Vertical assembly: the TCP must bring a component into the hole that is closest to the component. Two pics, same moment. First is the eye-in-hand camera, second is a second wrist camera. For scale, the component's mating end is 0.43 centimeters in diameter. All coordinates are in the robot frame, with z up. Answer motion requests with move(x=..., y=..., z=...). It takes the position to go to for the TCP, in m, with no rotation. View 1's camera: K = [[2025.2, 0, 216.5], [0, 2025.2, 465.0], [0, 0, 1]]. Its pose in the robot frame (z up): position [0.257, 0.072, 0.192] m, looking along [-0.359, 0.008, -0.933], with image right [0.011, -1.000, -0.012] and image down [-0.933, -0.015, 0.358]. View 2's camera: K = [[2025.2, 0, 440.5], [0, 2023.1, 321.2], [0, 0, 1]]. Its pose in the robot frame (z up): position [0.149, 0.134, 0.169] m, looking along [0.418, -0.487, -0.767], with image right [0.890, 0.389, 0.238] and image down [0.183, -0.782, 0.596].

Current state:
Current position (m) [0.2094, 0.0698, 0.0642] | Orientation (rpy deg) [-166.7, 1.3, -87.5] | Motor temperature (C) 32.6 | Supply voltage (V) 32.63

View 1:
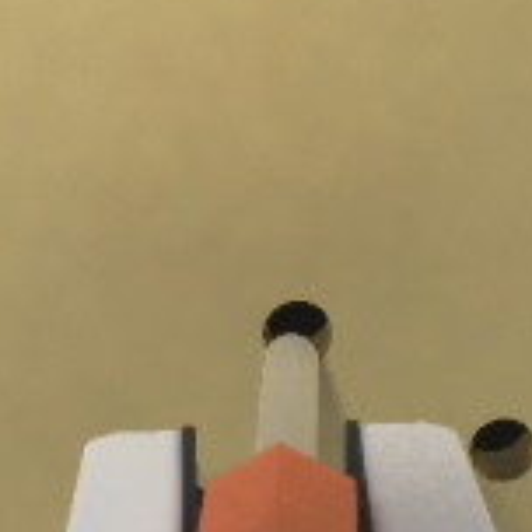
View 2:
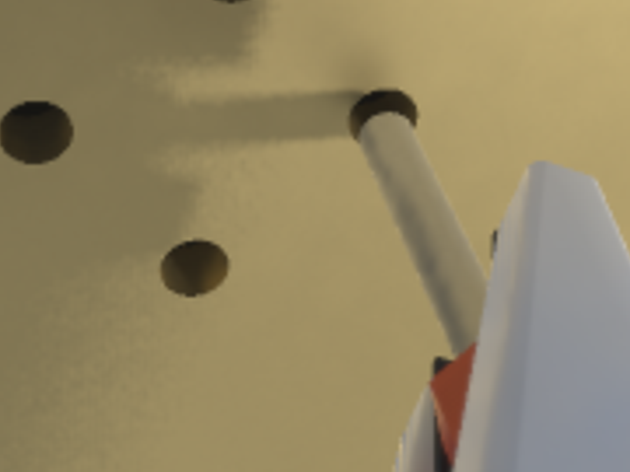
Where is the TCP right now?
[0.2094, 0.0698, 0.0642]

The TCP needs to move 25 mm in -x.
move(x=0.1844, y=0.0698, z=0.0642)

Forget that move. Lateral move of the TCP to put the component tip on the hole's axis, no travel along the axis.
move(x=0.2103, y=0.0692, z=0.0642)
